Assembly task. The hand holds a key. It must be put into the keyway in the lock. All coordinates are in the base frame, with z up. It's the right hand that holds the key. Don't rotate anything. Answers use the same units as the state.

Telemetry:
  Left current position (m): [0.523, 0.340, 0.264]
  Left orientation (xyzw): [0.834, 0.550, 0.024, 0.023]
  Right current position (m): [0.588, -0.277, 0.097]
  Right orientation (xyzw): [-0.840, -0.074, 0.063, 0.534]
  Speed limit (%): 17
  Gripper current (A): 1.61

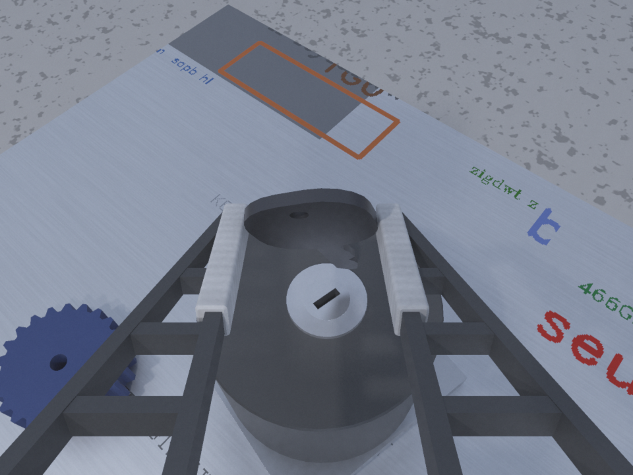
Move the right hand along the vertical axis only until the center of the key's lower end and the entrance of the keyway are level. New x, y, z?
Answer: [0.588, -0.277, 0.087]
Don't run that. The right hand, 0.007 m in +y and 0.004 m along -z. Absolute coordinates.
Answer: [0.588, -0.270, 0.093]
